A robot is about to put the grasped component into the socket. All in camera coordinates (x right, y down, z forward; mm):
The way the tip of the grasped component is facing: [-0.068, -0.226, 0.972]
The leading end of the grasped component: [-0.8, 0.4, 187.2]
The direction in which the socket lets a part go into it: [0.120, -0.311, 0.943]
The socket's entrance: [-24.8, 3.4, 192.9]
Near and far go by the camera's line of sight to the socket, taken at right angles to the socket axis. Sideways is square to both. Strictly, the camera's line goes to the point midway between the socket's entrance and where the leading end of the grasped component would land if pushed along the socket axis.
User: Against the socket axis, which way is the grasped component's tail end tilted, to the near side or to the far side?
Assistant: Near side
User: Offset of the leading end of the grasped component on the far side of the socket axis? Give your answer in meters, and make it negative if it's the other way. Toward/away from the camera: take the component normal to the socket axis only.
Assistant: -0.016
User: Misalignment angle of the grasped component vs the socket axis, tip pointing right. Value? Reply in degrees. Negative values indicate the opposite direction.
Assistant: -7
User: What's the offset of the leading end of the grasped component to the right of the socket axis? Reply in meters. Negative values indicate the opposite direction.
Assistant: 0.019
